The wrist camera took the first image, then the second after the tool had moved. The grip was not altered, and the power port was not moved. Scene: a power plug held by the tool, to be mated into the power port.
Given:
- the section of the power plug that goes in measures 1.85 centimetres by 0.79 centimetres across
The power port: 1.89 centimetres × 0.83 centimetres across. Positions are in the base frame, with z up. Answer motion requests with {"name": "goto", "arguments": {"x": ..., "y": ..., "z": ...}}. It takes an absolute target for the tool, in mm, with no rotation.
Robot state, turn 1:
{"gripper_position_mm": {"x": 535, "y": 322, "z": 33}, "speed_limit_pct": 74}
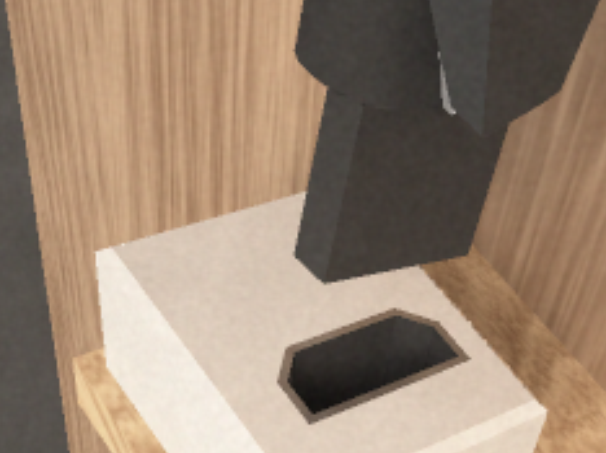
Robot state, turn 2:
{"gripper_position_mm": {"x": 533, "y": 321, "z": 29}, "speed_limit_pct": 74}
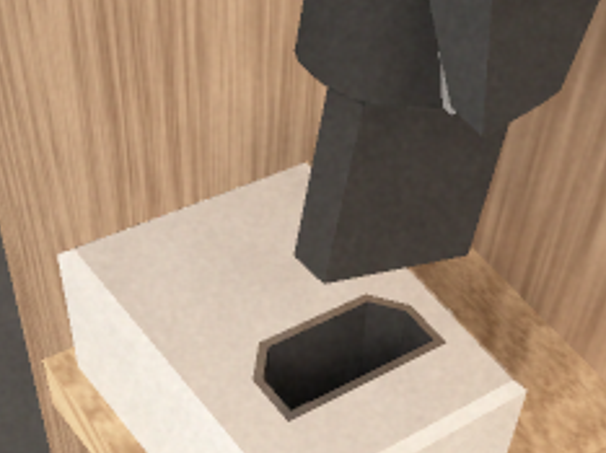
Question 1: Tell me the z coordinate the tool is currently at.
29 mm
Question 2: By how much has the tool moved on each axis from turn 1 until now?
{"x": -2, "y": -1, "z": -4}
